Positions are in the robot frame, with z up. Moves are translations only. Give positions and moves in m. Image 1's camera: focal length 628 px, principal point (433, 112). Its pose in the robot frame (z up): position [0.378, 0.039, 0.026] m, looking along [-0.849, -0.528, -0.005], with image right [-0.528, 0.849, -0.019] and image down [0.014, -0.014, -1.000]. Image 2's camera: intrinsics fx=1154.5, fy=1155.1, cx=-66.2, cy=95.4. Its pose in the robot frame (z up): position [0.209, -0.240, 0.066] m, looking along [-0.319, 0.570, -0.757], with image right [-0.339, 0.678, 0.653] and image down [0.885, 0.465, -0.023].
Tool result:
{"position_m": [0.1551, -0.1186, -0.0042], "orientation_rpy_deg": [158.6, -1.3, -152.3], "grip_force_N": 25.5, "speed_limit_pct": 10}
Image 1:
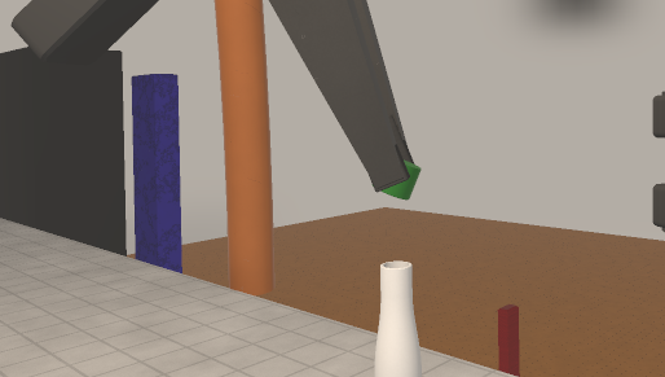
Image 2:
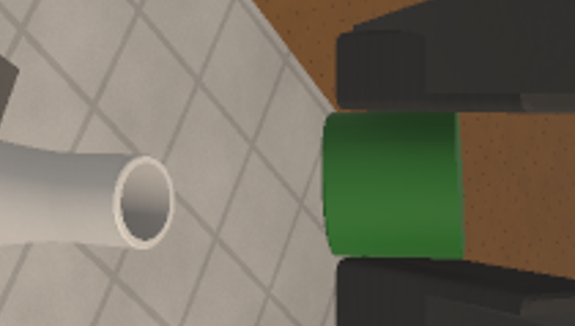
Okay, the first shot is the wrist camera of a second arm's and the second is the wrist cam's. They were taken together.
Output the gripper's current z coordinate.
-0.0042 m
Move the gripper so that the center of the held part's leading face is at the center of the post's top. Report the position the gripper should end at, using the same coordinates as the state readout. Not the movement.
[0.1573, -0.1149, -0.0348]
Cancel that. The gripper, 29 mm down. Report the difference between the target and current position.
[0.0000, 0.0000, -0.0290]
